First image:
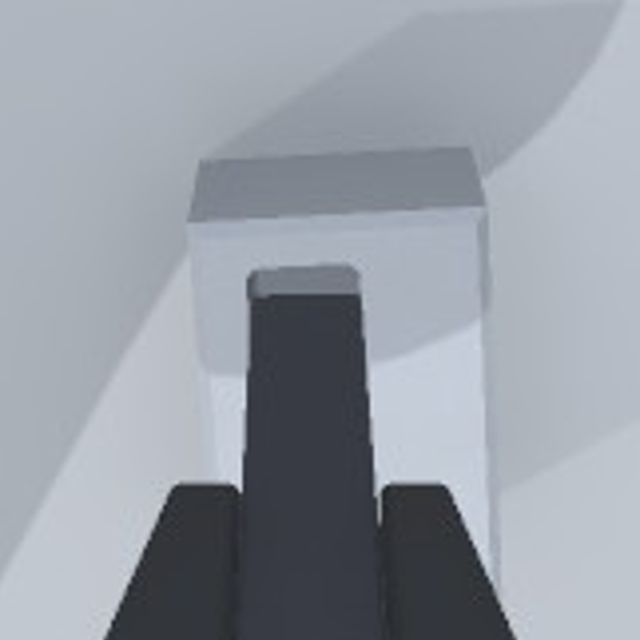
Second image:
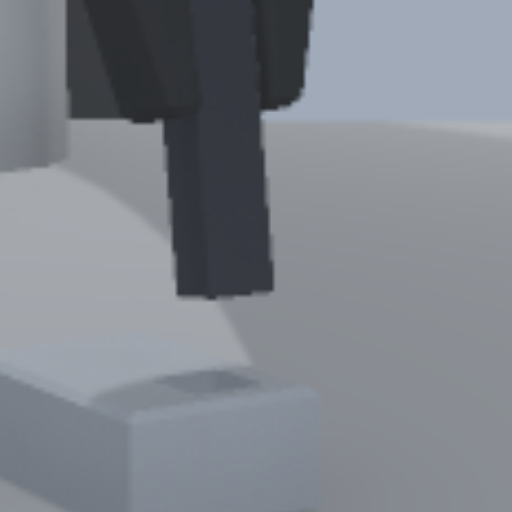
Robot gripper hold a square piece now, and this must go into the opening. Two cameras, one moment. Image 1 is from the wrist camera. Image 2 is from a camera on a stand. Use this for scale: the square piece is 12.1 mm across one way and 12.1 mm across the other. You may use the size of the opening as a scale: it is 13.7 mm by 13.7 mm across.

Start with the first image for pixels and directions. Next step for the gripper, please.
Swing the square piece's rear end 8 degrees towards the camera, pivoting on its leading end. Turn it 3 degrees counterclockwise, as seen from its rear end. Shift the square piece 6.1 mm away from the camera. Then slide it straight in.
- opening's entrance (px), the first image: (305, 318)
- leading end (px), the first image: (306, 339)
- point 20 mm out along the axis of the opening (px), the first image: (305, 412)
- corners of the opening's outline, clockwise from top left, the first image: (245, 269), (359, 262), (364, 367), (252, 373)
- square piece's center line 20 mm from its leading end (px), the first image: (308, 474)
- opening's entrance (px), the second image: (206, 381)
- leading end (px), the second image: (225, 294)
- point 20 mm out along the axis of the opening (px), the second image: (206, 262)
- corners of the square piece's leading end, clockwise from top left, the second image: (174, 297), (238, 289), (277, 291), (211, 299)
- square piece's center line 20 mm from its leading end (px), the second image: (215, 171)
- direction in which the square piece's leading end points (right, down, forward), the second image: [0.09, 0.99, 0.07]
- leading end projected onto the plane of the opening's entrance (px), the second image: (225, 389)
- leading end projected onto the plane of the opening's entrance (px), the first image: (306, 271)

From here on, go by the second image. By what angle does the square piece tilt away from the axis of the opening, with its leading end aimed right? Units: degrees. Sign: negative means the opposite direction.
5

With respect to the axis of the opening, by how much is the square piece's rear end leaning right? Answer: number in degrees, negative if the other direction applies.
-5
